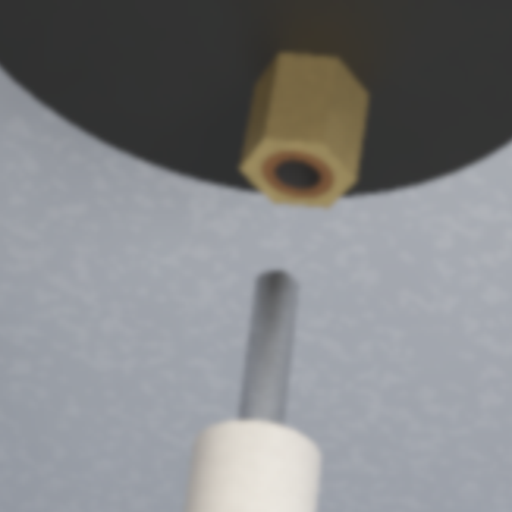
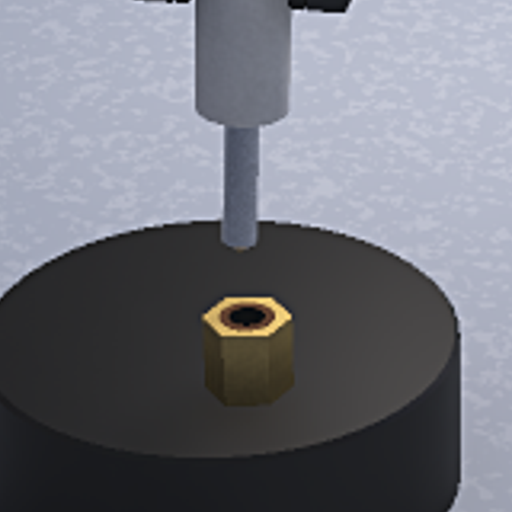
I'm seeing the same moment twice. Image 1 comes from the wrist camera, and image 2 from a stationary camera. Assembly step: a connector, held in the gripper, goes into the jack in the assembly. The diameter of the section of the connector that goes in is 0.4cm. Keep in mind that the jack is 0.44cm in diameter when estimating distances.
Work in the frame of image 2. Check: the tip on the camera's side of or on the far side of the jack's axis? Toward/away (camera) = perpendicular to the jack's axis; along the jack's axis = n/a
camera's side

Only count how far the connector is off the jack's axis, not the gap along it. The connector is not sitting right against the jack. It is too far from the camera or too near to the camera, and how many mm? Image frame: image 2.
Too near to the camera, by 1 mm.

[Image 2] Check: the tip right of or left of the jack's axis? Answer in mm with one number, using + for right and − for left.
-1

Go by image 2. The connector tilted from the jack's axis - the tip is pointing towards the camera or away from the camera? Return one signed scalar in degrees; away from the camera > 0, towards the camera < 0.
-2

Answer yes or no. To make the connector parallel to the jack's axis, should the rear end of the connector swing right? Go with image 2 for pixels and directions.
no

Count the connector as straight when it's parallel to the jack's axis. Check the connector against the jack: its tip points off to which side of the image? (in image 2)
Left
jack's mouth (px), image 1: (297, 174)
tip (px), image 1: (278, 279)
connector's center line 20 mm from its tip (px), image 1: (254, 474)
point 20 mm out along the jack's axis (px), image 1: (266, 363)
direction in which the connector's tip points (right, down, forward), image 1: [0.06, -0.91, 0.40]
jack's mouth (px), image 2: (247, 316)
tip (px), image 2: (239, 244)
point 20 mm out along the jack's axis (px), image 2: (241, 168)
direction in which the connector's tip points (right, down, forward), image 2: [-0.09, 0.88, 0.47]
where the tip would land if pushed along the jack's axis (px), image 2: (242, 322)
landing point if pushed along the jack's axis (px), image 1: (294, 182)
